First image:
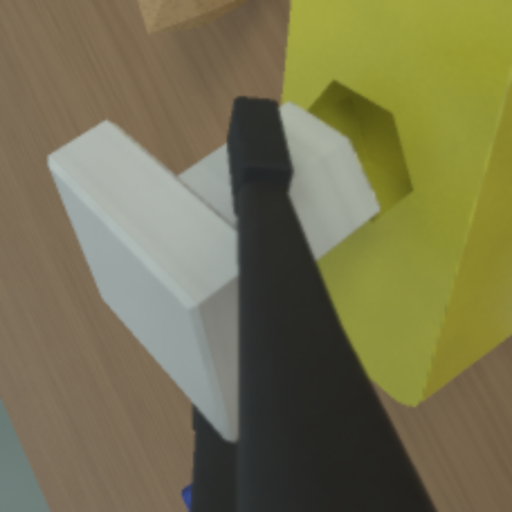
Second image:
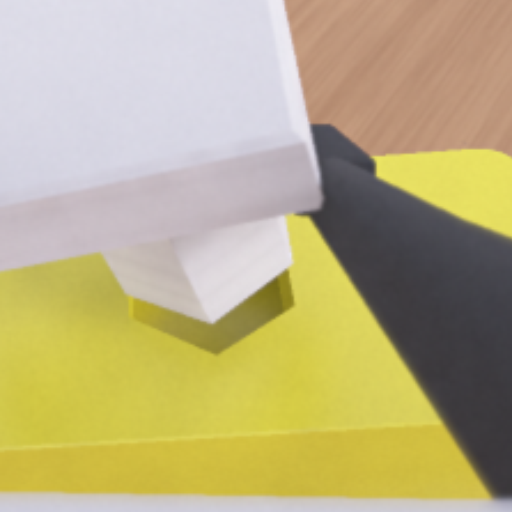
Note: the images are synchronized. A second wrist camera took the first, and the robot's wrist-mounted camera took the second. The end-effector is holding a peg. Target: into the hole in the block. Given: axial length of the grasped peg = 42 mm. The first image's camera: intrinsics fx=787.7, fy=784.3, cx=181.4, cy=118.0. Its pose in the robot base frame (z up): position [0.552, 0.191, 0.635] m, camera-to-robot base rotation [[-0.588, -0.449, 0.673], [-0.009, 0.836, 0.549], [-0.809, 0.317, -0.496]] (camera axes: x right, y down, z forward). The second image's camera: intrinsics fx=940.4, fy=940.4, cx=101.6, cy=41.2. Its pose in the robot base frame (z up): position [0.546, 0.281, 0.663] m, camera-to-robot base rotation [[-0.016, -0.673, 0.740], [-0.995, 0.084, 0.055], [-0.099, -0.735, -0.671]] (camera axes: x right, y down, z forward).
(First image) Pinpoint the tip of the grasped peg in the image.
[324, 165]
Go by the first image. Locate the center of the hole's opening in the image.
[353, 151]
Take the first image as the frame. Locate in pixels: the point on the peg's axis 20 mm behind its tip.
[240, 226]
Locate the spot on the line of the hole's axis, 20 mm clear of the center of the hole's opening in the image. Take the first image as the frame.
[272, 190]
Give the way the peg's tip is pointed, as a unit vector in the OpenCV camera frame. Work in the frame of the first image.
[0.78, -0.51, 0.36]
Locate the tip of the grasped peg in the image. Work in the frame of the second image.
[206, 241]
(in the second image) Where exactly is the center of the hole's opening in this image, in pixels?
[206, 270]
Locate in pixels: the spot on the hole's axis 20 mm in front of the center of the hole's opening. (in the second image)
[203, 187]
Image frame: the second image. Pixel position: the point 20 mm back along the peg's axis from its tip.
[167, 159]
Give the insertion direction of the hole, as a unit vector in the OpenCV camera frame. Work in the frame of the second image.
[0.10, 0.73, 0.67]
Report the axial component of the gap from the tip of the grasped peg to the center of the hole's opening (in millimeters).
7 mm
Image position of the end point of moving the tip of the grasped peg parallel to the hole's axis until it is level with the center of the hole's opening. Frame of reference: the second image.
[207, 270]
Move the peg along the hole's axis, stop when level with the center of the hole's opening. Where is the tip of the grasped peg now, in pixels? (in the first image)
[353, 151]
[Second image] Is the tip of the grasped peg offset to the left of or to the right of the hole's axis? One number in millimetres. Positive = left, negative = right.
0
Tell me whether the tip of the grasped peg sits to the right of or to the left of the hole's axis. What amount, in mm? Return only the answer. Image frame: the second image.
0 mm
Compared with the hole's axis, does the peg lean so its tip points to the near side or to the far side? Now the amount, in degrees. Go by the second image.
Far side, 1°
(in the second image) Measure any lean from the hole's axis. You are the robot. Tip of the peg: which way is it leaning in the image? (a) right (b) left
a
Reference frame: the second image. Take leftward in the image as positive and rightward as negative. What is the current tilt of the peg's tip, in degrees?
-13°
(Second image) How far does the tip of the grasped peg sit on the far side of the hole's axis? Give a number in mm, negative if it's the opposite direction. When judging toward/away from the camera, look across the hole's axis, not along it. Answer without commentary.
0
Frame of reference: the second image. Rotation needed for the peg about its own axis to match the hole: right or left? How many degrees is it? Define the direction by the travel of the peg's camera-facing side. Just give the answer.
Right, 1°
